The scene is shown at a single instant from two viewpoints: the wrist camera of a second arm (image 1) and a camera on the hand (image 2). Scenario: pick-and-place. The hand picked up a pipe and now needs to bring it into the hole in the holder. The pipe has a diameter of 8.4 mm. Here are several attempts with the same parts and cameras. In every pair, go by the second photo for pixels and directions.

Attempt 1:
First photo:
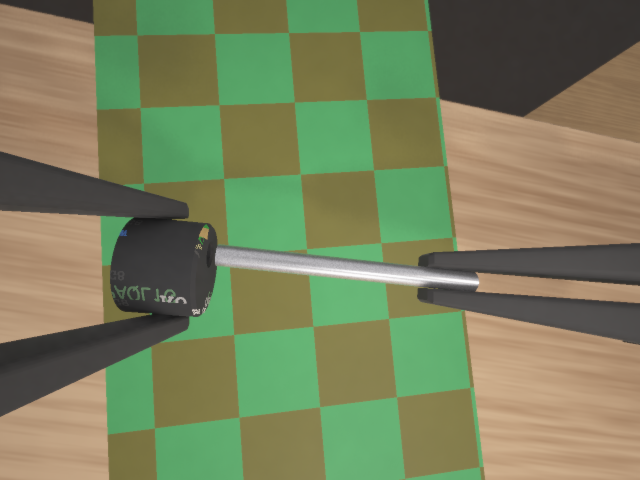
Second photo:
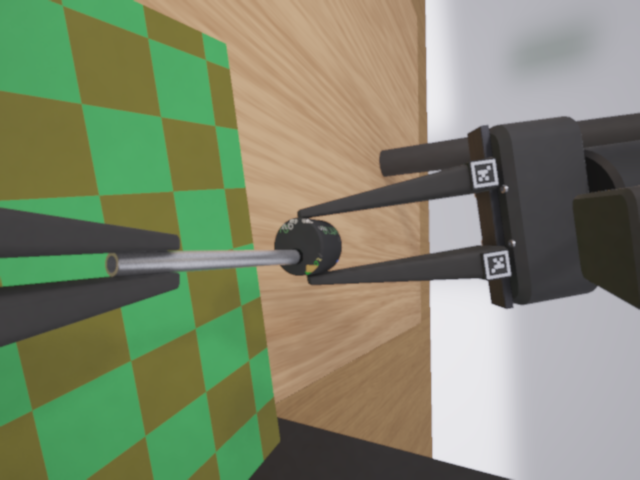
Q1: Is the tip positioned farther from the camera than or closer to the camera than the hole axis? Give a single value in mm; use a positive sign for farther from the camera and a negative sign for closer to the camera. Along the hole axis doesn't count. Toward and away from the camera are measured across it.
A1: 0
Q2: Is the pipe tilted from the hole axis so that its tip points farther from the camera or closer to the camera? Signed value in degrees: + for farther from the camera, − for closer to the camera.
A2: -1
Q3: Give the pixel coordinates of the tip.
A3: (293, 256)
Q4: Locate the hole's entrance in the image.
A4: (296, 256)
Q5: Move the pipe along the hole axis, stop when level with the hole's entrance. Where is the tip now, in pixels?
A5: (296, 256)

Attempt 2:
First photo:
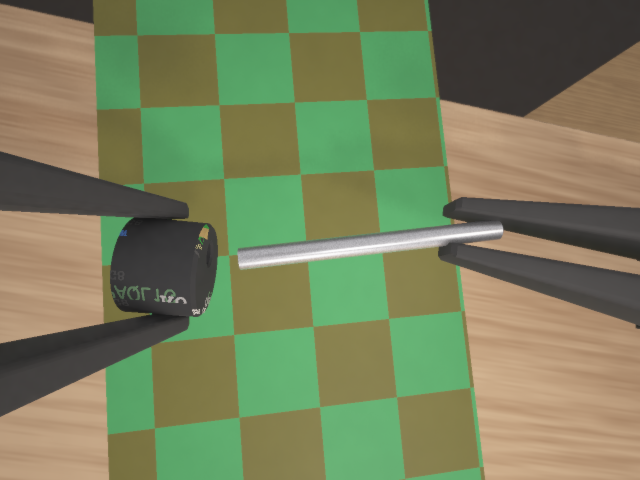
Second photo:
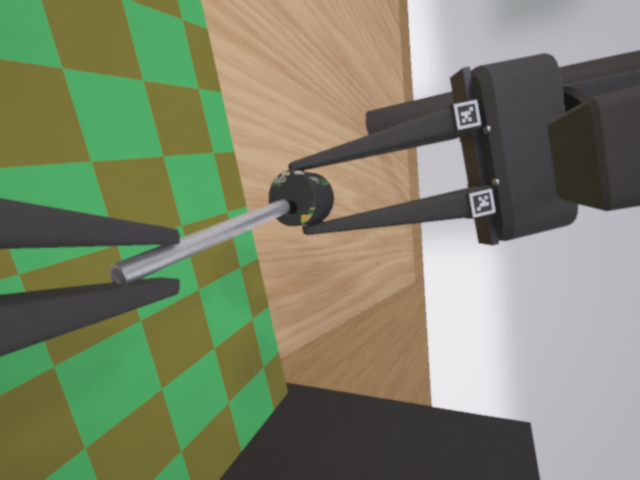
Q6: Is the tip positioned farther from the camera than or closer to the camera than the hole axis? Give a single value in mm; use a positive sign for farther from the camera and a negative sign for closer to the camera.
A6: -2
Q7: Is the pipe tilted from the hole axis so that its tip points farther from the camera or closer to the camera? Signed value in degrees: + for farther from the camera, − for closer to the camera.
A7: +1
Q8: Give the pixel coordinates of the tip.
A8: (283, 206)
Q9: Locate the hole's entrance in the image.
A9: (290, 208)
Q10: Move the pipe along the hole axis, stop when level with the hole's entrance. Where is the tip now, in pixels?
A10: (293, 206)

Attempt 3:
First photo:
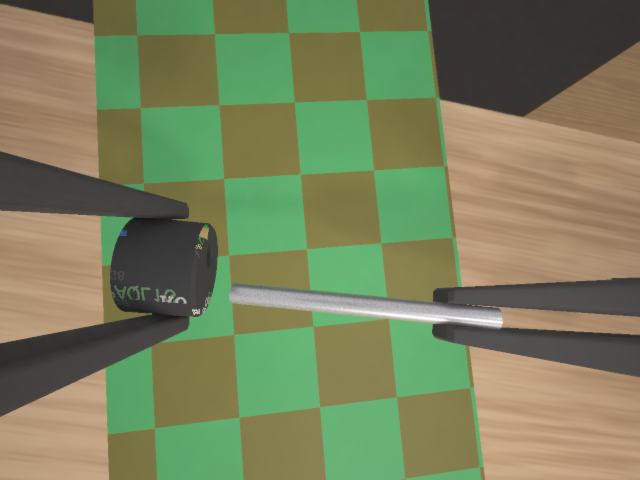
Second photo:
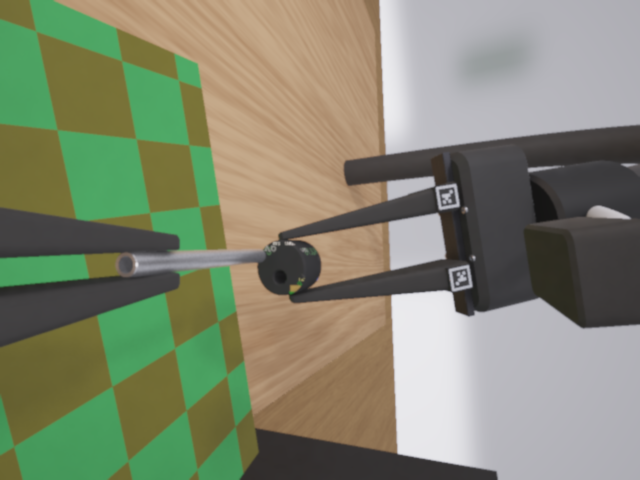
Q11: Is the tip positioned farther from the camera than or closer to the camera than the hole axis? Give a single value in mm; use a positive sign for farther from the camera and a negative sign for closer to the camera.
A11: +7
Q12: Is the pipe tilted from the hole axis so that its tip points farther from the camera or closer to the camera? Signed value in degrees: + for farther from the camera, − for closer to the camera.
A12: +9
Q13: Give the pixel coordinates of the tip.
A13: (259, 255)
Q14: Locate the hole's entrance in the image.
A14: (279, 277)
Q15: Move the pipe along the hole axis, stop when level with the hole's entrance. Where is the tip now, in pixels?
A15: (266, 255)

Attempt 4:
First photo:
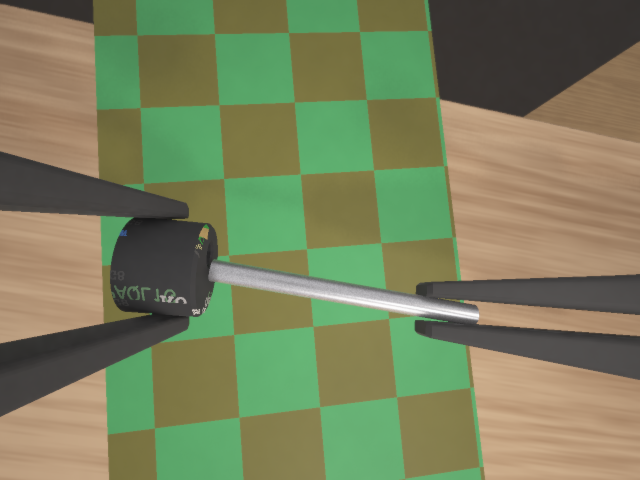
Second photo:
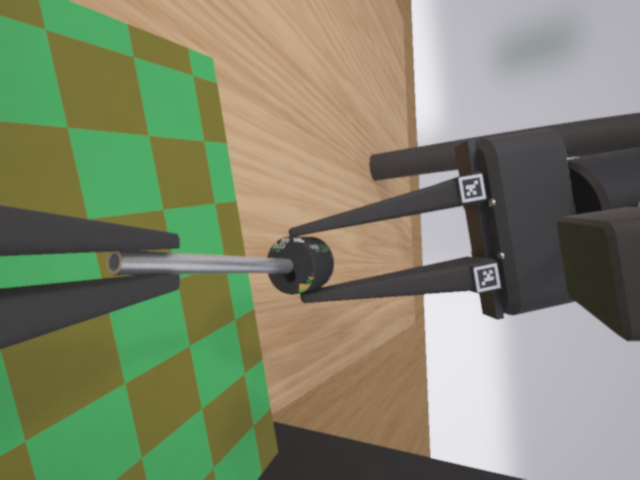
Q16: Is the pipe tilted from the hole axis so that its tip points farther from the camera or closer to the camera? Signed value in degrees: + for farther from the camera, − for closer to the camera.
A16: +1
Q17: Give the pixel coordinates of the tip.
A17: (286, 266)
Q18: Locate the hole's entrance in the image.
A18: (288, 275)
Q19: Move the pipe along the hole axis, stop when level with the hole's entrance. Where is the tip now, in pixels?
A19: (288, 265)

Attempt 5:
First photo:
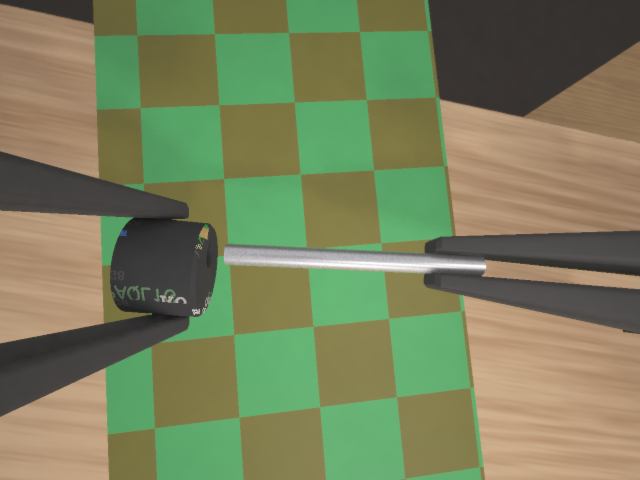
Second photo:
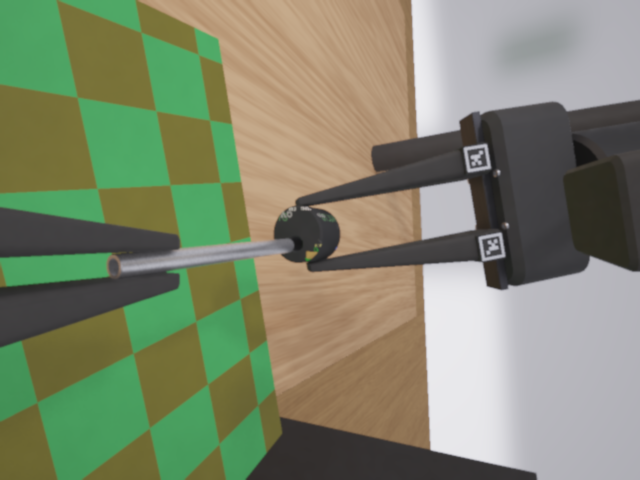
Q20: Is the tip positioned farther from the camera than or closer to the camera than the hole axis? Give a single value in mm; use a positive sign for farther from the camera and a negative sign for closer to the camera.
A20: +2
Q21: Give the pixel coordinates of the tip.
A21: (287, 245)
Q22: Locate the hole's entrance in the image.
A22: (295, 244)
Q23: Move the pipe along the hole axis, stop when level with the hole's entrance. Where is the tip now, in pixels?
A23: (292, 245)

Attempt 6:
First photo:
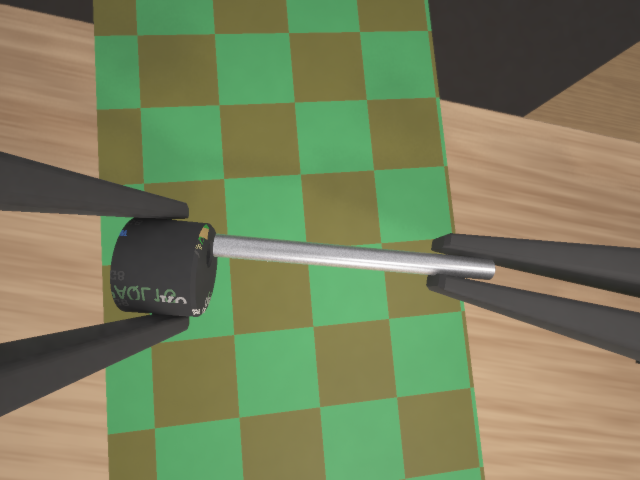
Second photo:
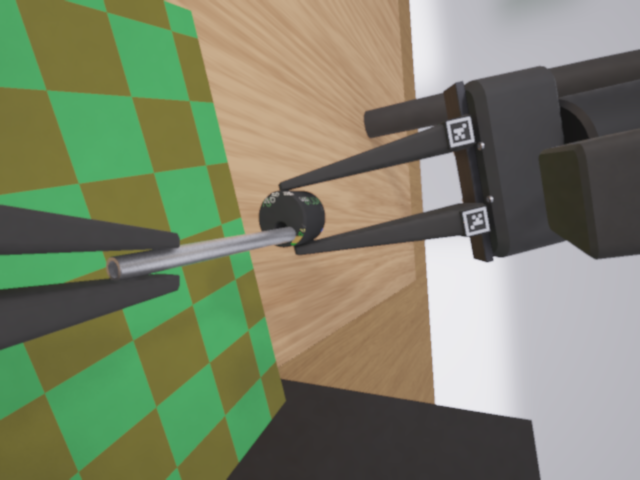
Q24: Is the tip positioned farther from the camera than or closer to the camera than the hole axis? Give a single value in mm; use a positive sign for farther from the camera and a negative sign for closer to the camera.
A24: -8
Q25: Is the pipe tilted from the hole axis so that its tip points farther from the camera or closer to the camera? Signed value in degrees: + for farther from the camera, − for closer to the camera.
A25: -1
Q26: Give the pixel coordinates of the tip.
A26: (289, 234)
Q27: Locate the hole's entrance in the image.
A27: (280, 229)
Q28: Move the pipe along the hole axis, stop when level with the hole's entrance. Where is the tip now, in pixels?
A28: (292, 233)
